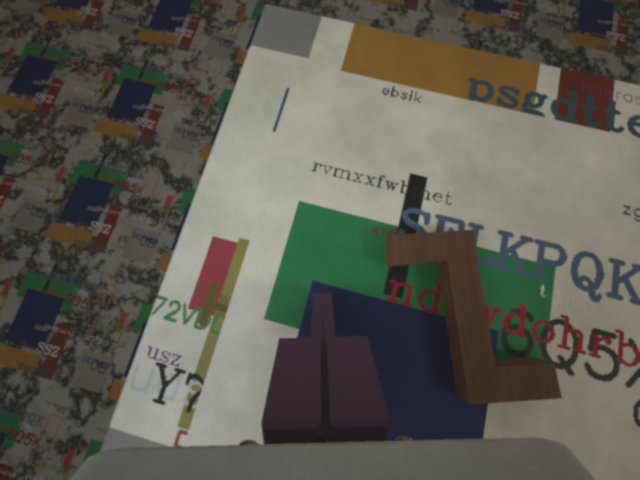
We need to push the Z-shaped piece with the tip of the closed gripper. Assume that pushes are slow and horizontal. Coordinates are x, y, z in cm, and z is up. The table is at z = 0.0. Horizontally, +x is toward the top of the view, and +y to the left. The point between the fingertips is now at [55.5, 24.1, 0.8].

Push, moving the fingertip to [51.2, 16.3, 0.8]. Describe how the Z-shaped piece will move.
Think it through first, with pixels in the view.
The push goes from [322, 313] to [490, 408].
In the view, it goes mostly right.
The center of mass is at [464, 311].
The push's line passes below the center of mass.
Pushing right, below the center of mass, turns it counterclockwise.
Answer: It slides, and turns counterclockwise by about 15° (seen from above).

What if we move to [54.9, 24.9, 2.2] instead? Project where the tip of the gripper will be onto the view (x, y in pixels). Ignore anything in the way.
[305, 332]

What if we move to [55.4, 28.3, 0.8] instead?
[240, 316]

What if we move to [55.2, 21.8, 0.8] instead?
[370, 320]

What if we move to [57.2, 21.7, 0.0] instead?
[367, 281]
